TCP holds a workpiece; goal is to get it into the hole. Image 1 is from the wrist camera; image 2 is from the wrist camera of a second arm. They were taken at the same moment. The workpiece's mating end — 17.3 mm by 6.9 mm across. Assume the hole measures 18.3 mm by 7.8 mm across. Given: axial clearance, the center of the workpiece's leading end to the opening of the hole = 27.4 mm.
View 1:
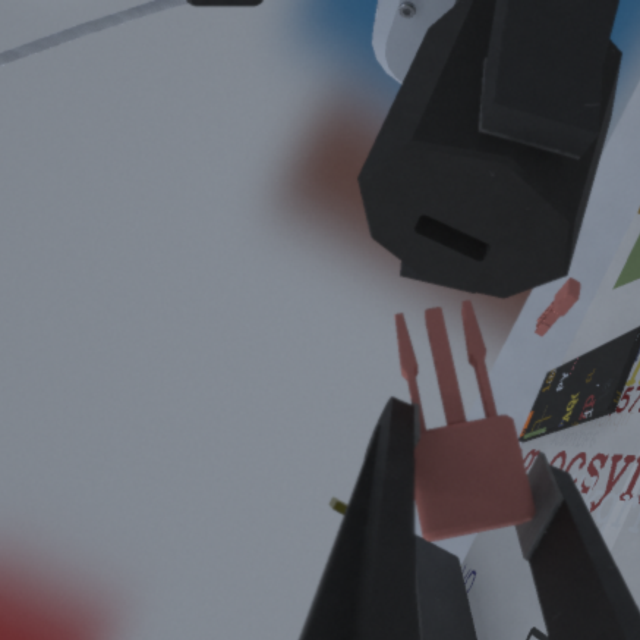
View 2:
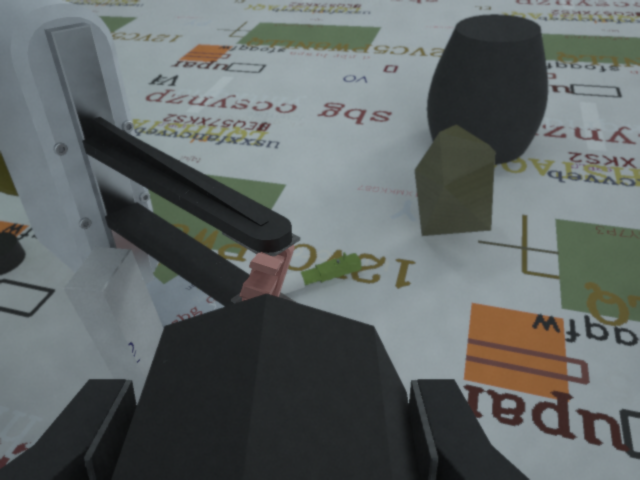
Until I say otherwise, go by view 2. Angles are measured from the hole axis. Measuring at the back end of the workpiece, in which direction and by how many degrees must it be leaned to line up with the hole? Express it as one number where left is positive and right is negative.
+4°

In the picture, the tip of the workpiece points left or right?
left

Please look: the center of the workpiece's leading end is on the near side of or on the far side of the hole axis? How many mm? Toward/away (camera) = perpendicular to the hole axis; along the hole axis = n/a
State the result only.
Far side, 1.7 mm

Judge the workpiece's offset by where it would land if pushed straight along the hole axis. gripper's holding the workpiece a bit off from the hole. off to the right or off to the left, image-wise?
to the left

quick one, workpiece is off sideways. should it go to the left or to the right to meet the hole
to the right

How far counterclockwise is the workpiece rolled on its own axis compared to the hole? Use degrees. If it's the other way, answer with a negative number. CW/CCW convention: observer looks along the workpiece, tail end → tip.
18

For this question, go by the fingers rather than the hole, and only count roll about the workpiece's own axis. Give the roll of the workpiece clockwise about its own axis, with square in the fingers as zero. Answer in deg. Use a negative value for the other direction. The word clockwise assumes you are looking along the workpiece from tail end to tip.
-18

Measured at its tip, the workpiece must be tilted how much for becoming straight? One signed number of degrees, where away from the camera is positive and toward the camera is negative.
+30°

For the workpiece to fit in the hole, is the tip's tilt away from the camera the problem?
No
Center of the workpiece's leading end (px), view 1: (432, 313)
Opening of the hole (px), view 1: (452, 238)
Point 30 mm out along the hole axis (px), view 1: (412, 344)
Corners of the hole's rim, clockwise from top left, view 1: (421, 213), (493, 246), (481, 262), (412, 231)
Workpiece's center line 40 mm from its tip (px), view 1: (474, 507)
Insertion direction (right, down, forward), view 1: [0.31, -0.84, 0.45]
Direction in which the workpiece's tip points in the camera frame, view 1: [-0.19, -0.93, 0.32]
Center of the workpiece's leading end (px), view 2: (254, 294)
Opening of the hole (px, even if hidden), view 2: (295, 384)
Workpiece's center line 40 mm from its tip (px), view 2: (271, 270)
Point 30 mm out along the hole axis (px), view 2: (300, 287)
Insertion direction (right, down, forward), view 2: [0.00, 0.59, -0.81]
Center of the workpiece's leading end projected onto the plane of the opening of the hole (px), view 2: (240, 385)
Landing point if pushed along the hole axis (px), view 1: (469, 212)

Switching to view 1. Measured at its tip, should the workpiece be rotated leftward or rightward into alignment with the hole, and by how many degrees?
Rightward, 30°

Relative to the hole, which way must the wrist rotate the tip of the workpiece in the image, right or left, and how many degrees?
Right, 30 degrees
